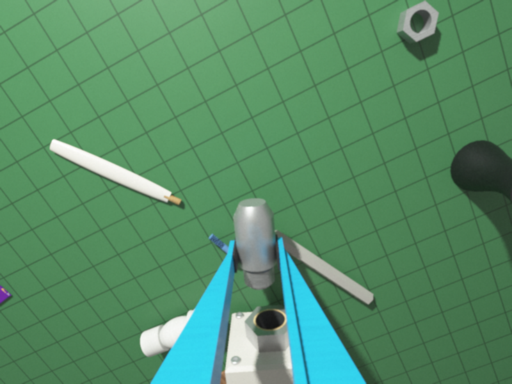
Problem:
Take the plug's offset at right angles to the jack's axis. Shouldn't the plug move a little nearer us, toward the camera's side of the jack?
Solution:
No
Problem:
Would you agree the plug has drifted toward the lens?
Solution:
Yes
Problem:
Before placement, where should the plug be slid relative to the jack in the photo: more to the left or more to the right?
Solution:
It should be slid more to the right.
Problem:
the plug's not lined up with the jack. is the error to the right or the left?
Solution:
to the left
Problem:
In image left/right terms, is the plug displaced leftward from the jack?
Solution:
Yes
